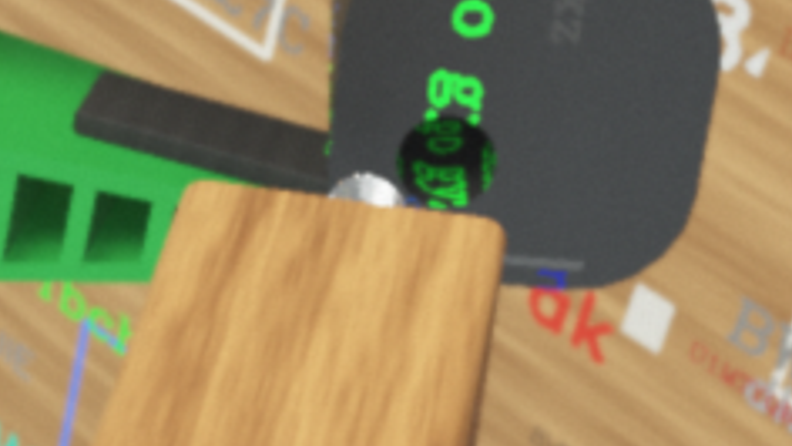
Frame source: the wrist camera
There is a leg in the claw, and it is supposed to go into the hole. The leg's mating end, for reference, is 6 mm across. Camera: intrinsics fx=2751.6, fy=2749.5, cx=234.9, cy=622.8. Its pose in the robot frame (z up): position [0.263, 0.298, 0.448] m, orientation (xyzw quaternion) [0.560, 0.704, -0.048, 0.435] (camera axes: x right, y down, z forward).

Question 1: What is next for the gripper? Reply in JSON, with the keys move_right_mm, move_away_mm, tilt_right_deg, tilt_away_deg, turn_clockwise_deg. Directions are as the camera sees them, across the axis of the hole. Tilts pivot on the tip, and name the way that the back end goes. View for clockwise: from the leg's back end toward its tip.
{"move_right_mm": 5.9, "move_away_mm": -0.6, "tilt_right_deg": 6, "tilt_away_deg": 2, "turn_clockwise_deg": 0}
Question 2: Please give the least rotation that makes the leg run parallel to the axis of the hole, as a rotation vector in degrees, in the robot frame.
[-6, 1, -1]
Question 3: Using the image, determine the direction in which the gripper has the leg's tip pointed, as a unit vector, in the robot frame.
[0.02, -0.55, -0.84]
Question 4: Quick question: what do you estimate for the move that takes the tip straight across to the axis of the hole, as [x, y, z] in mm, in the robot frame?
[-0.9, 4.5, -3.8]
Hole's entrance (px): (446, 161)
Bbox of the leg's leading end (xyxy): [325, 174, 406, 248]
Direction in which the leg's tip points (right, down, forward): [0.15, -0.53, 0.83]
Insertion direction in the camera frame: [0.04, -0.56, 0.83]
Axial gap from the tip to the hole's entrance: 0.0067 m
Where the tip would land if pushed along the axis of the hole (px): (365, 172)
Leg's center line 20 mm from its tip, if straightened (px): (366, 344)
